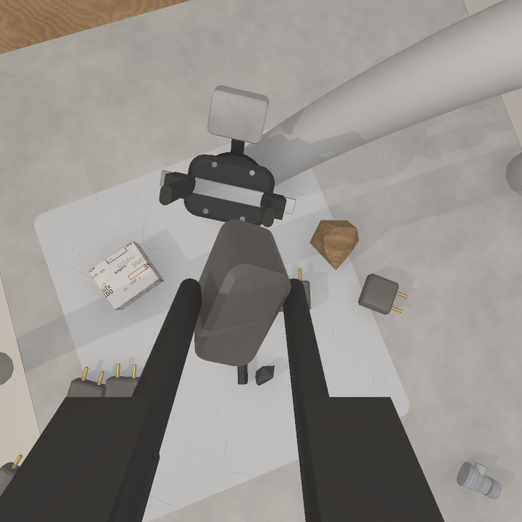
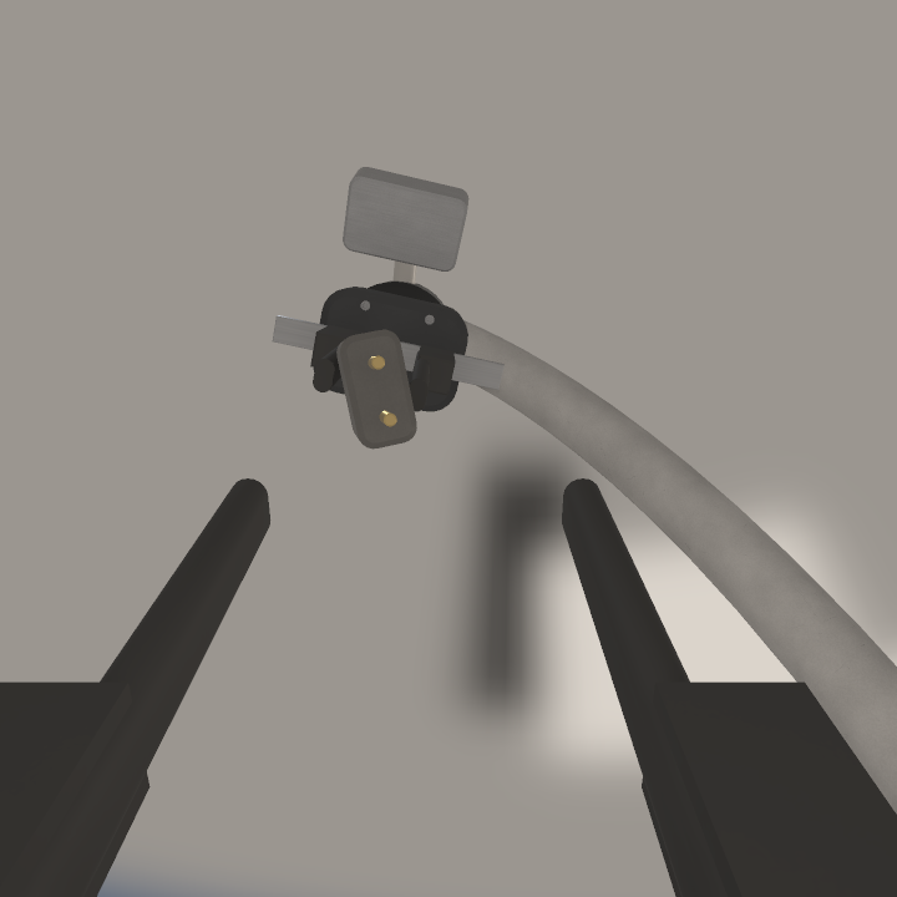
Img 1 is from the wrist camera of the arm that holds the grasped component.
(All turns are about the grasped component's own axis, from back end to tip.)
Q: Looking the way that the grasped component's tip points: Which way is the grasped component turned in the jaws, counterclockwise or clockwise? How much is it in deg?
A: 23° clockwise

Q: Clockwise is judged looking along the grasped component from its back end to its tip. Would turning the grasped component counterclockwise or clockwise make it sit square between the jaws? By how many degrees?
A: 23° counterclockwise

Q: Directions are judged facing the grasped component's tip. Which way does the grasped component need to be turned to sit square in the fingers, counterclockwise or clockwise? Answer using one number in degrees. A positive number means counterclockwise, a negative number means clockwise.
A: -23

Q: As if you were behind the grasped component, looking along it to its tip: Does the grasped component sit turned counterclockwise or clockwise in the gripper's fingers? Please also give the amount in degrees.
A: 23° clockwise
